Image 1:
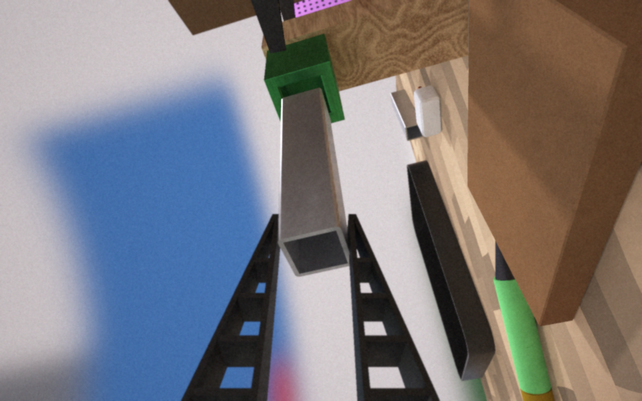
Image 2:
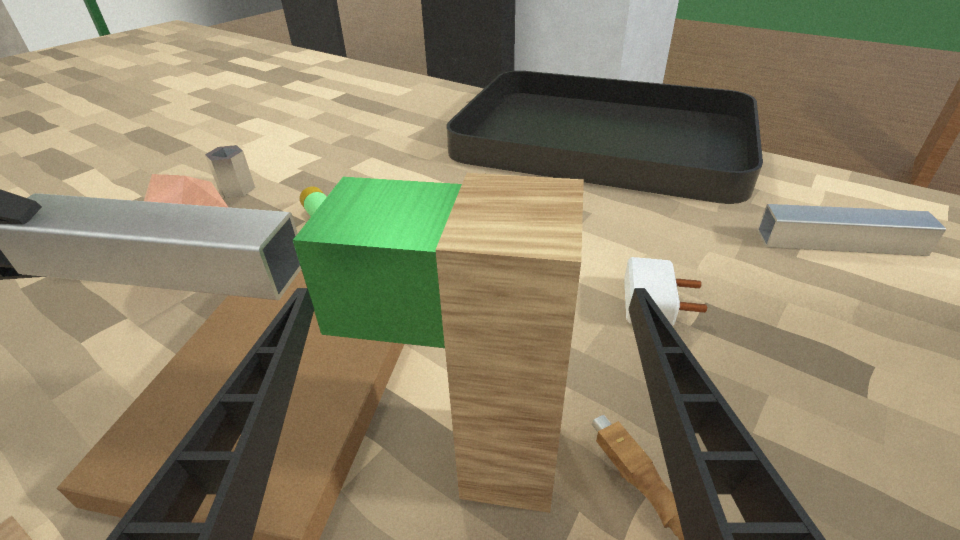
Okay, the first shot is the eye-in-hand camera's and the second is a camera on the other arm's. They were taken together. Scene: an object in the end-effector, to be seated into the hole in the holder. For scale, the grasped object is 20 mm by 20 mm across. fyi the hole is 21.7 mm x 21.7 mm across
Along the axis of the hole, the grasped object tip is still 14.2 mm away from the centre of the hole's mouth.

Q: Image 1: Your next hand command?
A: Move the object 2 mm away from the camera. Then guide it straight in.

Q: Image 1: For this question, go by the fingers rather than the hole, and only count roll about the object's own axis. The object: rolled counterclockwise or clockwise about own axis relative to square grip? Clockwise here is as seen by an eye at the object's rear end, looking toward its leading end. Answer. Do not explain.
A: Counterclockwise
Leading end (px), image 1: (306, 110)
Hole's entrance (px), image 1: (306, 101)
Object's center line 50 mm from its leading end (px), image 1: (311, 174)
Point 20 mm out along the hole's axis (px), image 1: (307, 121)
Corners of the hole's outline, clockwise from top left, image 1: (279, 88), (320, 76), (331, 113), (293, 123)
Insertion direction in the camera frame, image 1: [-0.06, -0.68, 0.73]
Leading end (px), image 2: (284, 255)
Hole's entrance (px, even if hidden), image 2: (331, 254)
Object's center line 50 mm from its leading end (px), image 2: (137, 242)
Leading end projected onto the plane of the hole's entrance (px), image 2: (328, 259)
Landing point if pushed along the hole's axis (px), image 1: (305, 97)
